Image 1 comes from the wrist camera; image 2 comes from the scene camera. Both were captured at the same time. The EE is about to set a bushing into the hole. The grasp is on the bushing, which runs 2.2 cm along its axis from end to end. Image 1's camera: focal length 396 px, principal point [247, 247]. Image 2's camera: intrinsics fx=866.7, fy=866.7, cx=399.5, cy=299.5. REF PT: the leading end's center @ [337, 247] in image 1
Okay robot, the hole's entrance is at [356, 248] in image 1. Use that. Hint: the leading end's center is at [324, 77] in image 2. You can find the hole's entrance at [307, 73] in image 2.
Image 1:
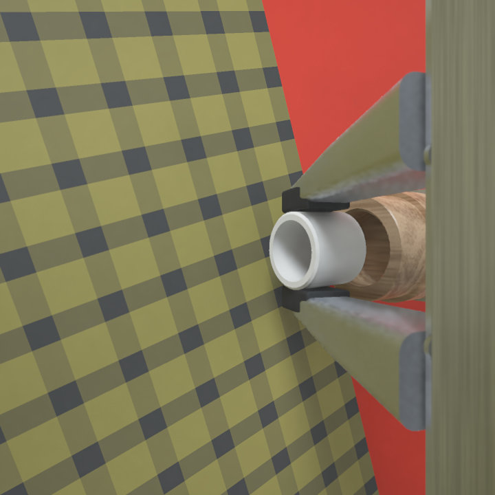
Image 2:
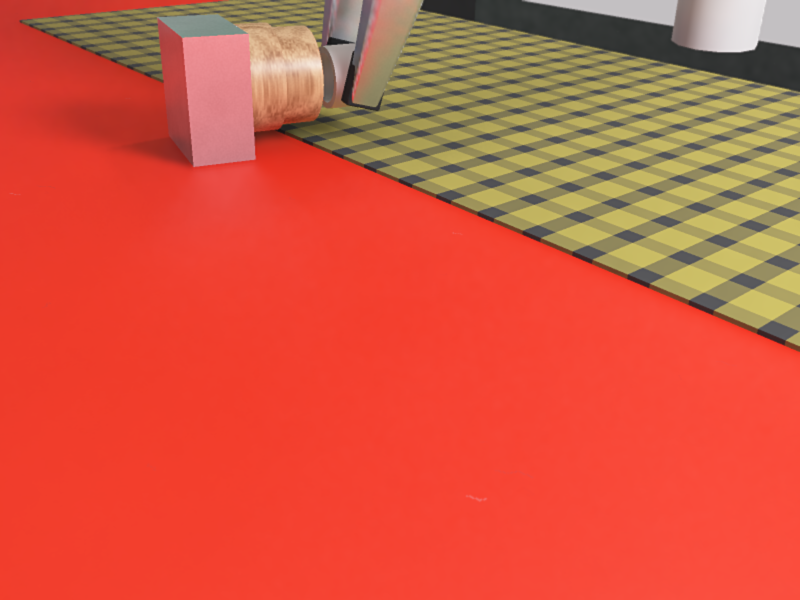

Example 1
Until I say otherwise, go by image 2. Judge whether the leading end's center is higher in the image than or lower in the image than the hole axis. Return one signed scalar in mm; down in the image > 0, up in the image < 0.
2.2
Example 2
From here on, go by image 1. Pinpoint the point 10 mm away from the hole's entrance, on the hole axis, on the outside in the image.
[337, 249]
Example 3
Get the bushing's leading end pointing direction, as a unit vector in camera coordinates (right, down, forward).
[0.84, -0.05, 0.54]
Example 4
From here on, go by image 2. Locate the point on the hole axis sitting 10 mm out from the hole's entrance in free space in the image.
[328, 72]
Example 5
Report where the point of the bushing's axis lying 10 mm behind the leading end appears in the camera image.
[345, 75]
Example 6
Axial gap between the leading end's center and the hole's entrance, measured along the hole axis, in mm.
7.7 mm
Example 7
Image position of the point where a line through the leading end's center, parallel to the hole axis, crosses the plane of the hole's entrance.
[308, 79]
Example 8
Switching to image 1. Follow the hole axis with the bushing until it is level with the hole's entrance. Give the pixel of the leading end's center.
[352, 247]
